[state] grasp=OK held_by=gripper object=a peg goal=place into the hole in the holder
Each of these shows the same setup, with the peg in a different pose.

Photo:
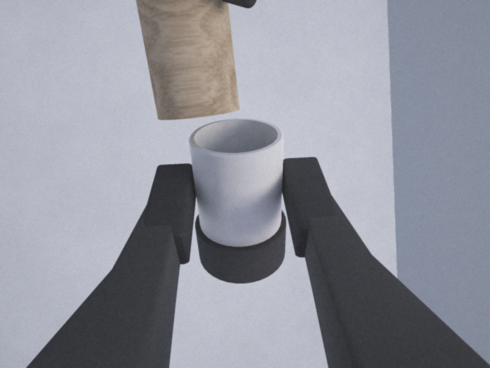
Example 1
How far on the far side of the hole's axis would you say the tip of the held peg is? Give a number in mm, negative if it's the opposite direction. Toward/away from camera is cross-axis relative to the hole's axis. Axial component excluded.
+3.8
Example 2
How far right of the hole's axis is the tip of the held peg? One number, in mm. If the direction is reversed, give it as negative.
-8.5
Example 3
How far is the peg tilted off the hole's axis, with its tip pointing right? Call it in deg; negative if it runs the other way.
+3
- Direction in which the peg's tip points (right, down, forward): [0.10, 0.95, 0.31]
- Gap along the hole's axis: 4.6 mm

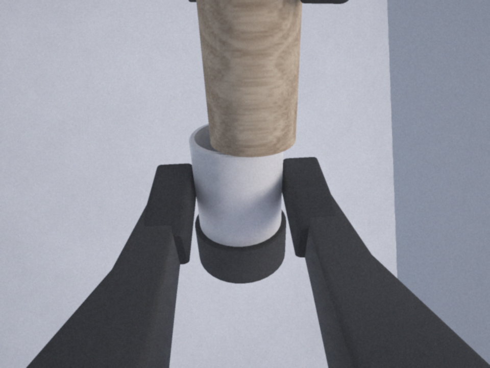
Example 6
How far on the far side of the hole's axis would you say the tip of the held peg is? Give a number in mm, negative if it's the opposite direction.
-3.6
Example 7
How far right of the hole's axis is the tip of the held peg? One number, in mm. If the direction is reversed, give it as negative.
+3.9
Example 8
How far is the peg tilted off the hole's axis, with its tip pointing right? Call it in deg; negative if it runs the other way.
0
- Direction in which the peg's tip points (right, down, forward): [0.04, 0.86, 0.51]
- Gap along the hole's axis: 0.3 mm

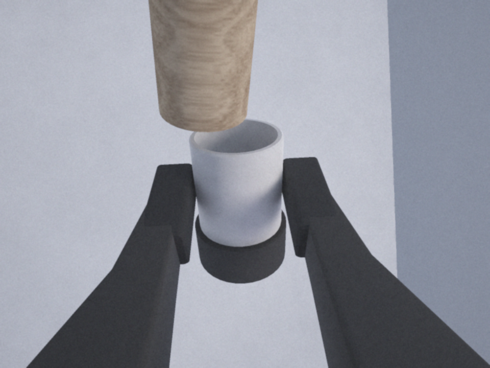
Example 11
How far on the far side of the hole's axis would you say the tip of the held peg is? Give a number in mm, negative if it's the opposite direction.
-0.9
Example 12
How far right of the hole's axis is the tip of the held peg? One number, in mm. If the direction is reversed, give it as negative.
-7.1
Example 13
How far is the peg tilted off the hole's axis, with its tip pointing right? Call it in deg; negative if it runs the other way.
-6
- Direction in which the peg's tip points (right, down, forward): [-0.08, 0.76, 0.64]
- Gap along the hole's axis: 7.1 mm

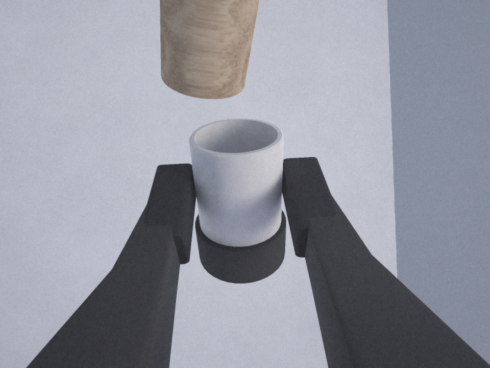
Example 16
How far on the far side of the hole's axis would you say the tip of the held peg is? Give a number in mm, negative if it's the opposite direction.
+6.4
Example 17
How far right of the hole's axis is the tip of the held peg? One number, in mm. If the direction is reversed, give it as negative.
-6.7
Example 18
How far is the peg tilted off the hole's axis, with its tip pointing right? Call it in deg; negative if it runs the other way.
-10
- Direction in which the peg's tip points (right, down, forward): [-0.16, 0.73, 0.67]
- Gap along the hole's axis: 12.2 mm

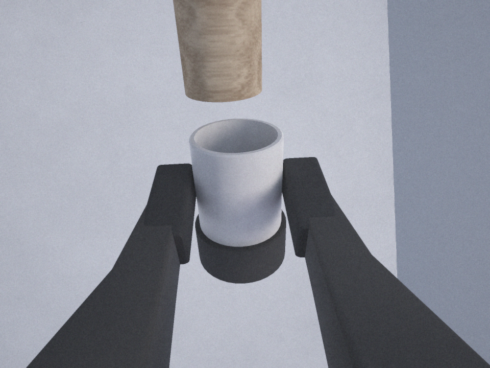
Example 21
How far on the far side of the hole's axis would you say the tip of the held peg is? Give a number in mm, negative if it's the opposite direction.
+10.8
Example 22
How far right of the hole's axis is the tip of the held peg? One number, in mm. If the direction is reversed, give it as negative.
-2.4
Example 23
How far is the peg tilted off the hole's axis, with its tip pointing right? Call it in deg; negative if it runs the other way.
0
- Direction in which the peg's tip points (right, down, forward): [0.03, 0.85, 0.52]
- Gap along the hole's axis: 7.8 mm

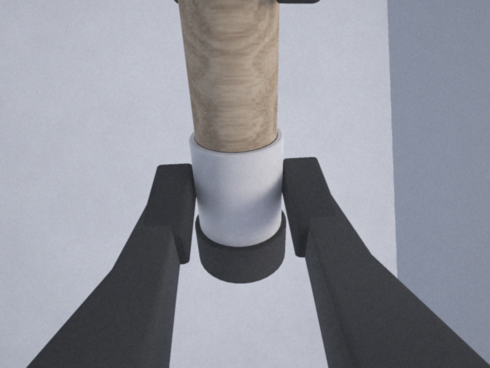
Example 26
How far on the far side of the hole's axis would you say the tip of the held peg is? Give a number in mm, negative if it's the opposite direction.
0.0
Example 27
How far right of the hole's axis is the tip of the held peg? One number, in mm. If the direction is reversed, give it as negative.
0.0
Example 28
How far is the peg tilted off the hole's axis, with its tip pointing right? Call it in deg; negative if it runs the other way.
0
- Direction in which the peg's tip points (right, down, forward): [0.03, 0.85, 0.52]
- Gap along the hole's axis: 0.2 mm

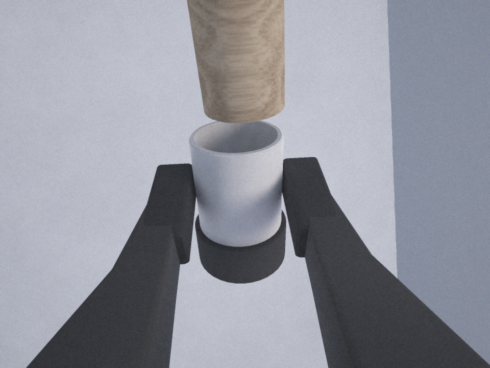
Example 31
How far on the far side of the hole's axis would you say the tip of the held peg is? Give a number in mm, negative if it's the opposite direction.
+4.2
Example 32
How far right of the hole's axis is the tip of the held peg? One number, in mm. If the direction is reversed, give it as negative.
+2.3
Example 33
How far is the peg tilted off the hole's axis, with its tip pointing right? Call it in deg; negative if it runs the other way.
+2
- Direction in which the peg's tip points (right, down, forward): [0.08, 0.82, 0.56]
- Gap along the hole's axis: 5.5 mm

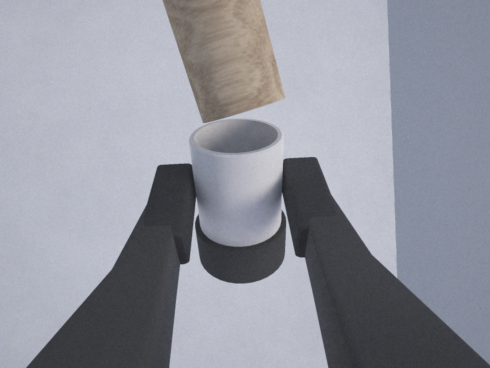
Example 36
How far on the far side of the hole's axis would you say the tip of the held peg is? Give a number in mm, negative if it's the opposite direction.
-0.5
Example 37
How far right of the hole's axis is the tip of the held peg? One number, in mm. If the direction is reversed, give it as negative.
+2.1
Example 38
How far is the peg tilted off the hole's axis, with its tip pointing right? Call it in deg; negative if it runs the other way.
+14
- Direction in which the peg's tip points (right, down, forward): [0.29, 0.92, 0.25]
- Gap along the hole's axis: 6.1 mm
